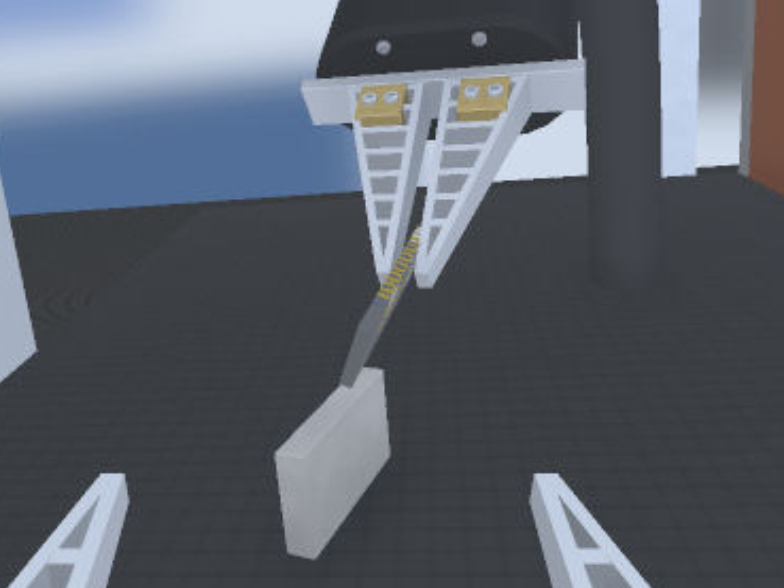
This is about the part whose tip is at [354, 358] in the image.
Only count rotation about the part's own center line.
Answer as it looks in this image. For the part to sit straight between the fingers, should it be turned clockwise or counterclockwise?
Counterclockwise

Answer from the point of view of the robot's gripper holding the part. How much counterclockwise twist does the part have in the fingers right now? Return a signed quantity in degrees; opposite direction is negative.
23

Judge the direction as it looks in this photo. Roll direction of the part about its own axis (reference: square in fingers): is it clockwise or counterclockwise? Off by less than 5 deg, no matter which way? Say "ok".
Clockwise

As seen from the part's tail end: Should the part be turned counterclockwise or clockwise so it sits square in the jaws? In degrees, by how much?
23 deg clockwise

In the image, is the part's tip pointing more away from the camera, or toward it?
Toward
